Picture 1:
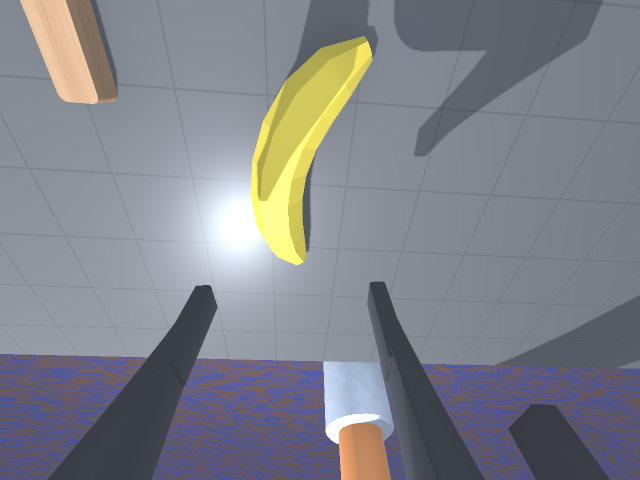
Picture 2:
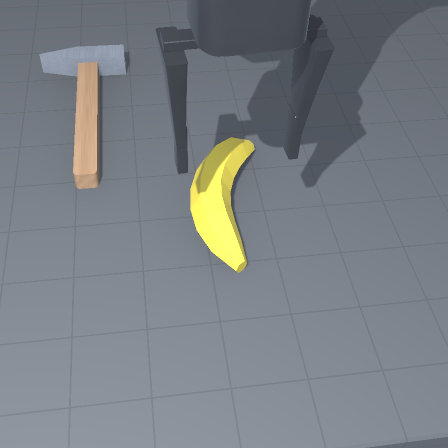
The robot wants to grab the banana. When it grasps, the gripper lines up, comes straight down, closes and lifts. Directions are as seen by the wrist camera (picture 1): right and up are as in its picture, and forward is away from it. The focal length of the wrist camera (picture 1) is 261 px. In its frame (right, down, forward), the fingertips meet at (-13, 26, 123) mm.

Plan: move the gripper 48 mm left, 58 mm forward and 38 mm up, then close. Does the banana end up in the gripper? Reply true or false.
false

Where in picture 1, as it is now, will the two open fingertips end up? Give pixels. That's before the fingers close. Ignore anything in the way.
(178, 223) and (283, 221)

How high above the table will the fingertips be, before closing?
12 mm
